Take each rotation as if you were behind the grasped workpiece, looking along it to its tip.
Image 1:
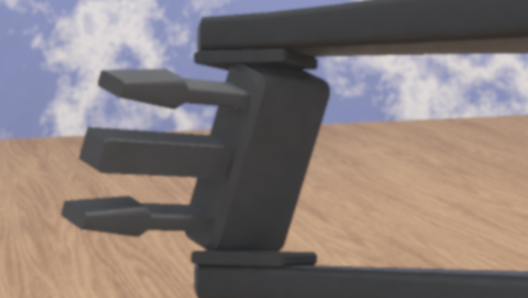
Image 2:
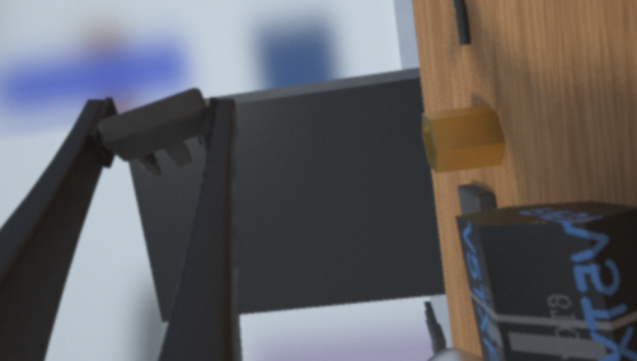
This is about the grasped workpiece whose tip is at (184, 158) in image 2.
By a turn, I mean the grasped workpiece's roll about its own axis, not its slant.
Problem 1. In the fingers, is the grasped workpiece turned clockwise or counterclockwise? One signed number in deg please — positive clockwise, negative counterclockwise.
-22.1
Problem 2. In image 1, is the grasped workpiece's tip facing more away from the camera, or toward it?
Toward
